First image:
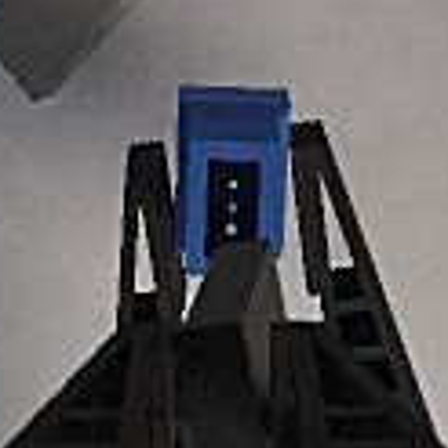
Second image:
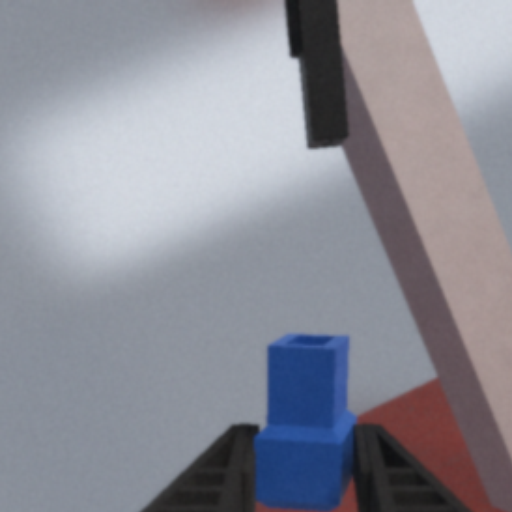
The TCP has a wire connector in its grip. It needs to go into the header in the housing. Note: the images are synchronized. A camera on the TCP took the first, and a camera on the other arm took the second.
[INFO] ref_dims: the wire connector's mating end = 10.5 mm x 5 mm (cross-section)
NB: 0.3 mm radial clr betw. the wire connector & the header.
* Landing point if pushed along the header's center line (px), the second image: x=322, y=341
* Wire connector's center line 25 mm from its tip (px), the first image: x=222, y=394
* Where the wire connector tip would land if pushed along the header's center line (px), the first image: x=249, y=215
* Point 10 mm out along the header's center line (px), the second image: x=311, y=271
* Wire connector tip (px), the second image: x=327, y=144
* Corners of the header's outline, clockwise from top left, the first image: x=207, y=159, x=261, y=161, x=256, y=261, x=204, y=259
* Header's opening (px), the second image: x=310, y=340
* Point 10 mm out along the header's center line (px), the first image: x=233, y=236
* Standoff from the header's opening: 27.4 mm
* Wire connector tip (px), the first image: x=255, y=294
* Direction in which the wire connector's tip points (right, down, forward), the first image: [0.11, -0.36, 0.93]
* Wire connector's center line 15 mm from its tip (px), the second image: x=316, y=27
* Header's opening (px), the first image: x=232, y=211
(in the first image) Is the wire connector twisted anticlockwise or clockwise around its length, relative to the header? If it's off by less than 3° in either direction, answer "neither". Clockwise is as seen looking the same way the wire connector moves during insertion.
Anticlockwise
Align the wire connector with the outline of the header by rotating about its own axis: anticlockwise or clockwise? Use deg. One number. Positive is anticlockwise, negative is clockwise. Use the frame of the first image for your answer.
-13.7
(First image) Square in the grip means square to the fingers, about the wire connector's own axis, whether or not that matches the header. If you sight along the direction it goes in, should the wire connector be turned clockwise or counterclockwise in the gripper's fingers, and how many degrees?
Clockwise, 11.0 degrees
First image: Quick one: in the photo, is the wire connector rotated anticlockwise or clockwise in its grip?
It's rotated anticlockwise in its grip.
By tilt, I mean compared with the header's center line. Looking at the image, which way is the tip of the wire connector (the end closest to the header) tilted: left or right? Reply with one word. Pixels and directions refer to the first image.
right
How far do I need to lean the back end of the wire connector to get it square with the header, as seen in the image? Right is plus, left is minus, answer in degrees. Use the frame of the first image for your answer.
7.1°
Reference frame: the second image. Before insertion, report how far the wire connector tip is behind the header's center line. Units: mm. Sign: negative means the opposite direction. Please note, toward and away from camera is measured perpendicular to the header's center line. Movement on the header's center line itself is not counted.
-0.7
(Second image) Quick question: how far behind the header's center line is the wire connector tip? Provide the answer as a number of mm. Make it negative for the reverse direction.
-0.7
